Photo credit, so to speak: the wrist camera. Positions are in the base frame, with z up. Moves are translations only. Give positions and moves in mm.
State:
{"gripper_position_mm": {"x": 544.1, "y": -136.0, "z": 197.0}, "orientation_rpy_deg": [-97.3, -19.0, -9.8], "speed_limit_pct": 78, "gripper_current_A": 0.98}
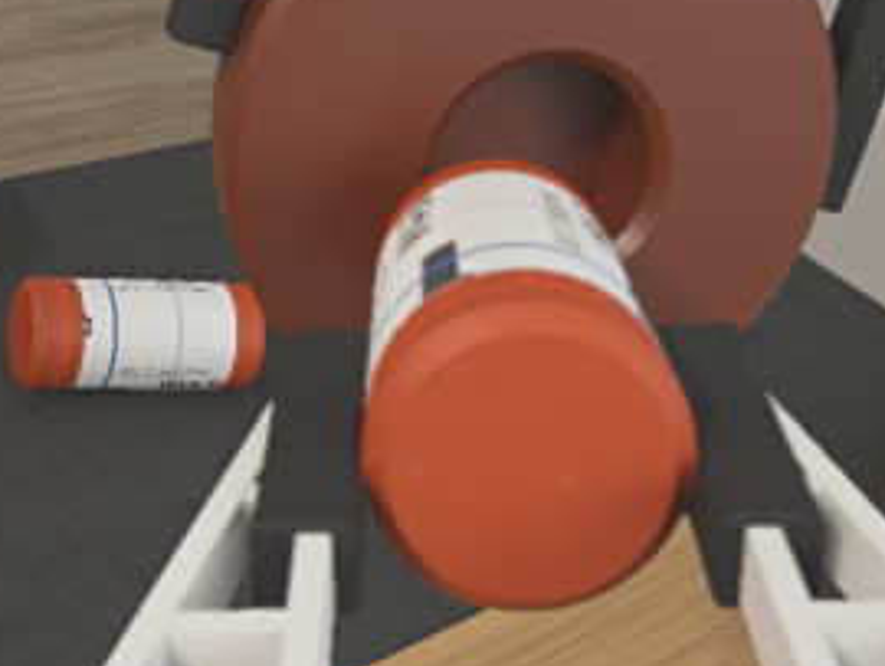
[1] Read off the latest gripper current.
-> 0.98 A
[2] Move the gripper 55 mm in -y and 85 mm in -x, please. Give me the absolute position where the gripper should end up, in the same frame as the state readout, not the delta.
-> {"x": 459.1, "y": -191.0, "z": 197.0}
